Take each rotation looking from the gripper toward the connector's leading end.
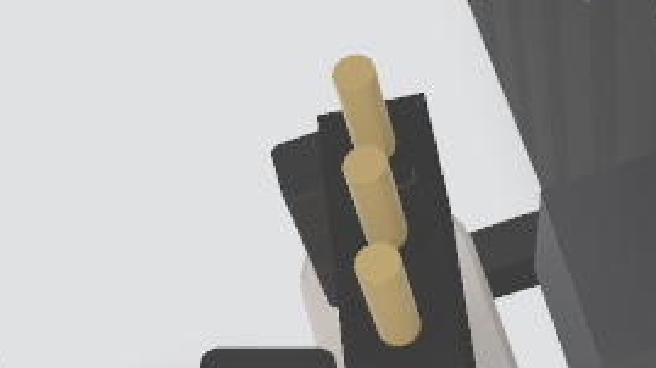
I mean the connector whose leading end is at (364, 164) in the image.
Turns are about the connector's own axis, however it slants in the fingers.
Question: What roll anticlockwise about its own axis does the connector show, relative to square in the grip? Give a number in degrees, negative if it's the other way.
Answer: 9

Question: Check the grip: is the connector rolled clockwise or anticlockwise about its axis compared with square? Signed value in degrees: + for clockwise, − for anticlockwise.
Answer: -9

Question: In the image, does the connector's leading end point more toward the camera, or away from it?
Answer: toward
